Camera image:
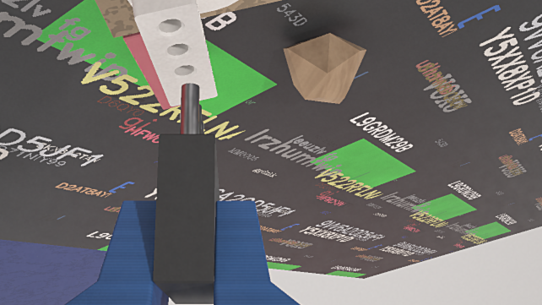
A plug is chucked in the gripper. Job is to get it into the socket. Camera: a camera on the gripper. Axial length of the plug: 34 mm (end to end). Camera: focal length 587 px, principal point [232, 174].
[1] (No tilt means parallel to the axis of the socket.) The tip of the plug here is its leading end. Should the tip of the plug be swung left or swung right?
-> It should be swung left.

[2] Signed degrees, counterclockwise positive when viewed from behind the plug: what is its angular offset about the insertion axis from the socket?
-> -5

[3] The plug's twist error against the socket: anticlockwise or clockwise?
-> The twist error is clockwise.

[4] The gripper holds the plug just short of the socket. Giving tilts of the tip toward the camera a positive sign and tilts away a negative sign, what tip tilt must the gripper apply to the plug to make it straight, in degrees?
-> -3°

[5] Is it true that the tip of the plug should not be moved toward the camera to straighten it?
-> Yes
